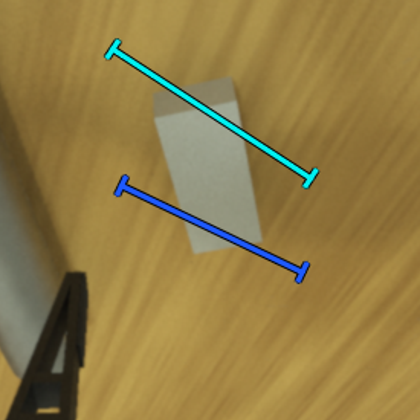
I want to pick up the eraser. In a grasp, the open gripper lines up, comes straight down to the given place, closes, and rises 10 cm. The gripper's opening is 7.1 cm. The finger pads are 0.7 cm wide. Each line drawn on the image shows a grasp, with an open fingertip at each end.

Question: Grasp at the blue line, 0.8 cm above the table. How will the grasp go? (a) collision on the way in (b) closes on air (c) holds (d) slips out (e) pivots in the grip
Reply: d
